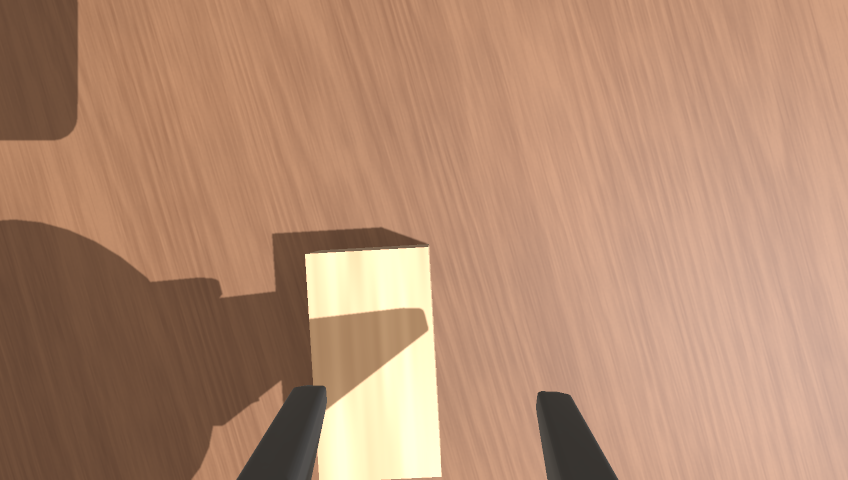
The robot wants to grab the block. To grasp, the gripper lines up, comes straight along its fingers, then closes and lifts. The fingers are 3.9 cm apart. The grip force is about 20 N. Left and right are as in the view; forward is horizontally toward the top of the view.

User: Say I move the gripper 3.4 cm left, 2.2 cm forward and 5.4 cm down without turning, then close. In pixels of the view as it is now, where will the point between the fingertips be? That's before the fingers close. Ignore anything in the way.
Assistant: [309, 262]

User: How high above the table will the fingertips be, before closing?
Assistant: 0.6 cm

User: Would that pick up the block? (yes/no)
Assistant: no
